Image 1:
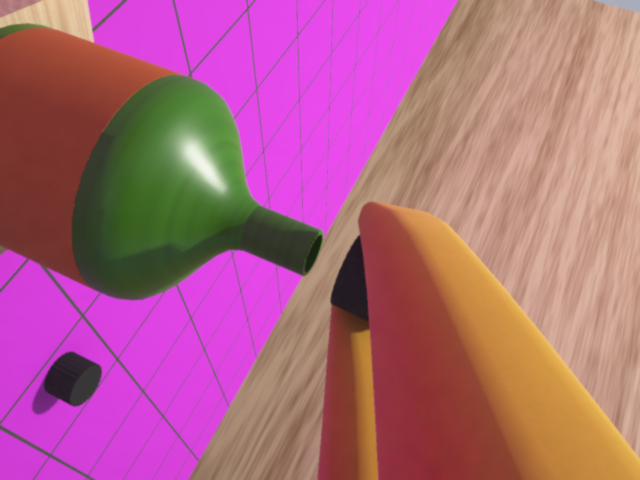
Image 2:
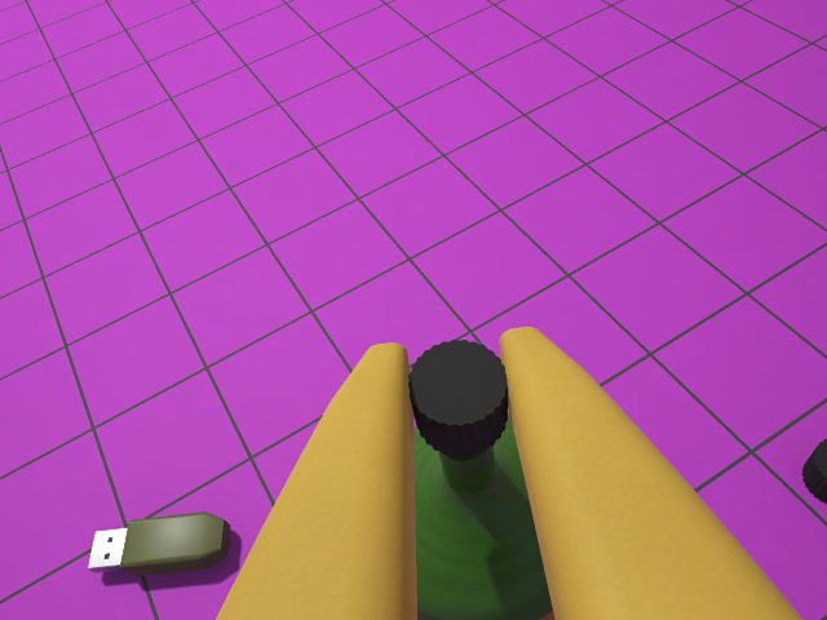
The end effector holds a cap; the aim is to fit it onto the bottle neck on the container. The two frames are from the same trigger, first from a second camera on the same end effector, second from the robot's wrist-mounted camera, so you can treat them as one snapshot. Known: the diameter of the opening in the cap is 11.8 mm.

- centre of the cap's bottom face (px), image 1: [347, 268]
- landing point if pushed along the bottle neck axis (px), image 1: [313, 254]
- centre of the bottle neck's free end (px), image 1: [313, 253]
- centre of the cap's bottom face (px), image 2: [461, 414]
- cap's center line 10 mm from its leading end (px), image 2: [458, 386]
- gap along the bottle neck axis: 8 mm
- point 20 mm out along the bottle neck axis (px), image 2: [454, 380]
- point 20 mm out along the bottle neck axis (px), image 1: [398, 288]
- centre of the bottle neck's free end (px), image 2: [463, 435]
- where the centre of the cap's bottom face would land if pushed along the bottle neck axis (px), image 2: [464, 435]
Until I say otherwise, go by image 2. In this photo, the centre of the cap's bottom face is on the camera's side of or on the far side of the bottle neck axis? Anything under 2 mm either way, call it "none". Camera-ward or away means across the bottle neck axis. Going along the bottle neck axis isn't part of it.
none
